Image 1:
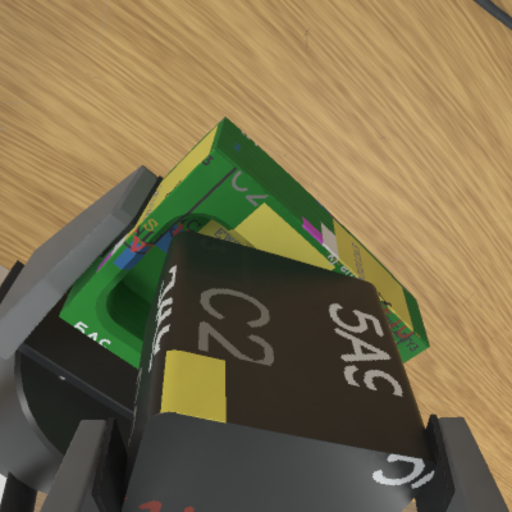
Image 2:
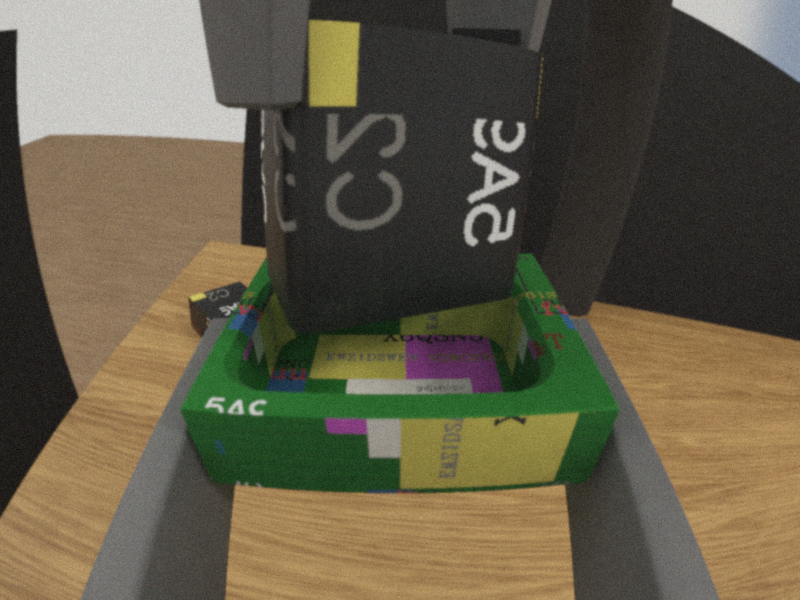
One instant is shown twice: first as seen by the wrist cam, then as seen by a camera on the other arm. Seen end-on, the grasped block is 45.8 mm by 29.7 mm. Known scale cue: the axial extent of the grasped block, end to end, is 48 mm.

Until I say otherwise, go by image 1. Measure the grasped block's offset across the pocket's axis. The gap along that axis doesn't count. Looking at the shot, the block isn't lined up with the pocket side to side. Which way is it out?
Right
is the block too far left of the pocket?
no
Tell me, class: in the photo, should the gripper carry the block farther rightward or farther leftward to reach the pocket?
It should carry it farther leftward.
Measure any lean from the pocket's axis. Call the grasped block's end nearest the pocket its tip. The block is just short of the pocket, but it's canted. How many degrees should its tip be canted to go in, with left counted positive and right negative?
-4.7°
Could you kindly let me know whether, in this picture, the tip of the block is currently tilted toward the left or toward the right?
The tip is tilted toward the left.
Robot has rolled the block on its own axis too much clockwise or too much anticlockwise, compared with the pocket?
anticlockwise
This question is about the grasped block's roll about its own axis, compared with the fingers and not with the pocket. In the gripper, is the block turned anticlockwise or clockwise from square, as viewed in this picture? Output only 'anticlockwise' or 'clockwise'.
clockwise
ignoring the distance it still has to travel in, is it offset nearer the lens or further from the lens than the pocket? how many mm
nearer the lens, 8.5 mm
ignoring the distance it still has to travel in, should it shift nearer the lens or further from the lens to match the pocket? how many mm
further from the lens, 8.5 mm
